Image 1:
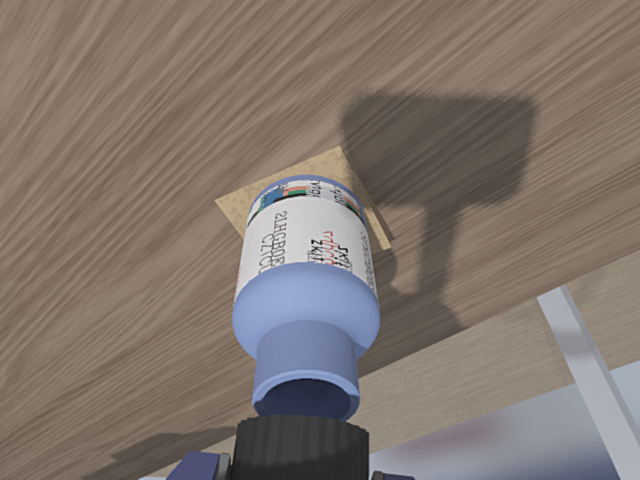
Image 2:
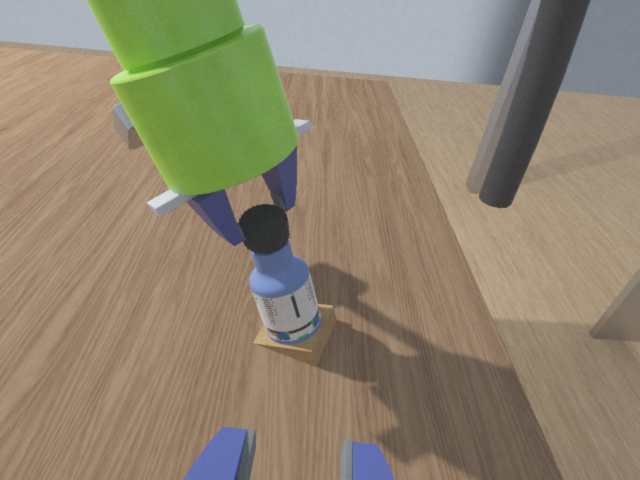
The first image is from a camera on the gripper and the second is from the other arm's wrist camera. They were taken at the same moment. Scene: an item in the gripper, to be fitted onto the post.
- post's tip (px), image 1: [306, 404]
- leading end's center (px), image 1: [303, 431]
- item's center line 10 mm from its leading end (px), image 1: [300, 474]
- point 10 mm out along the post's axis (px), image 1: [306, 440]
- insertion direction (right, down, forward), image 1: [-0.02, -0.62, 0.78]
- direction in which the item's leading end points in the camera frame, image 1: [0.06, -0.83, 0.55]
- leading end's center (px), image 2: [266, 236]
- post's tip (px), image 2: [269, 243]
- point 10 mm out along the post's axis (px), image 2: [265, 232]
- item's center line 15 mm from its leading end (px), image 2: [263, 220]
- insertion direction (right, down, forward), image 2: [0.20, 0.83, 0.53]
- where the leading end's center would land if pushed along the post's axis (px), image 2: [268, 244]
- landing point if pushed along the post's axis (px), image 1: [303, 405]
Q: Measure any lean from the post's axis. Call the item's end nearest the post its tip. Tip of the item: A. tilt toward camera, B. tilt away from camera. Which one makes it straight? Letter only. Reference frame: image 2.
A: A
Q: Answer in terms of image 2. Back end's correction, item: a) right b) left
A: b
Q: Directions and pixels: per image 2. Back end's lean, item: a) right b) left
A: a
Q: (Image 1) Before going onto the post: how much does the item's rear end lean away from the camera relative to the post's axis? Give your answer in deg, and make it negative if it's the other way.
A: 18
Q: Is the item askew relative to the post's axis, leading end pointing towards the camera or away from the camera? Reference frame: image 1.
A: towards
